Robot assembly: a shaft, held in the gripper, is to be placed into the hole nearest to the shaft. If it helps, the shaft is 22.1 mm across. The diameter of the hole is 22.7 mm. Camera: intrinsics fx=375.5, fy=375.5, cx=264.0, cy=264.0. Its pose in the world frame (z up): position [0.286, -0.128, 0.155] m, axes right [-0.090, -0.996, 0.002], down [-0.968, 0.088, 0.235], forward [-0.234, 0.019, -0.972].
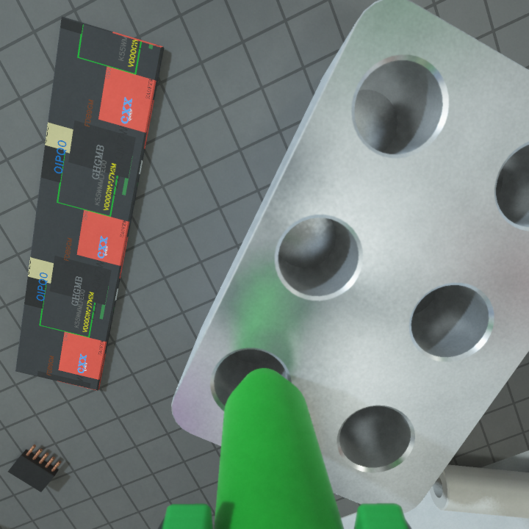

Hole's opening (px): (250, 385)
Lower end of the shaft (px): (263, 388)
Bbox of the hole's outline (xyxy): [213, 350, 288, 417]
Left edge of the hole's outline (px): (213, 384)
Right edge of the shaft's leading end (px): (285, 388)
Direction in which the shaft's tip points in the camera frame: [-0.06, -0.19, 0.98]
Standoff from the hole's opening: 2 mm
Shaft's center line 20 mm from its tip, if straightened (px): (263, 434)
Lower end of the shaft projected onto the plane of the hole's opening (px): (263, 384)
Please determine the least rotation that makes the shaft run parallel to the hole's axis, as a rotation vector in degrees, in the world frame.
[-3, -2, 0]
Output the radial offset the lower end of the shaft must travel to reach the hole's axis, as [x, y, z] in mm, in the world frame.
[0.3, 3.8, 0.0]
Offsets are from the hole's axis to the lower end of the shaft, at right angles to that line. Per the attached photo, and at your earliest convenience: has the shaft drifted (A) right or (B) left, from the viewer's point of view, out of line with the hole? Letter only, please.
A
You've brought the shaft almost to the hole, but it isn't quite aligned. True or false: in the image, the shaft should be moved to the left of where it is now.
True
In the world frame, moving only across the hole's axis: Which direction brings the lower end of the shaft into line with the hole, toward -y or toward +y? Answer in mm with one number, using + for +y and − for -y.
4
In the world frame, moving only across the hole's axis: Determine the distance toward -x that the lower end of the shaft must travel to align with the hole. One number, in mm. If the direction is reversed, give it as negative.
0
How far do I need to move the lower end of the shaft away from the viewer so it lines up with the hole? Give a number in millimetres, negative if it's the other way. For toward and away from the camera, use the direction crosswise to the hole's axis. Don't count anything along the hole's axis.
0
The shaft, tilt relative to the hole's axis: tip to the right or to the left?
Left
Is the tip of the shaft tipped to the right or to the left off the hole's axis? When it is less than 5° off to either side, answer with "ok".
ok
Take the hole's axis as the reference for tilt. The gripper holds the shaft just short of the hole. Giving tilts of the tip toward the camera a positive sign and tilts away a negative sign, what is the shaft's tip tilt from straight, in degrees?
-3°
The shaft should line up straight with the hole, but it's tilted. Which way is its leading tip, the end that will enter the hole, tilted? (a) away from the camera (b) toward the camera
a
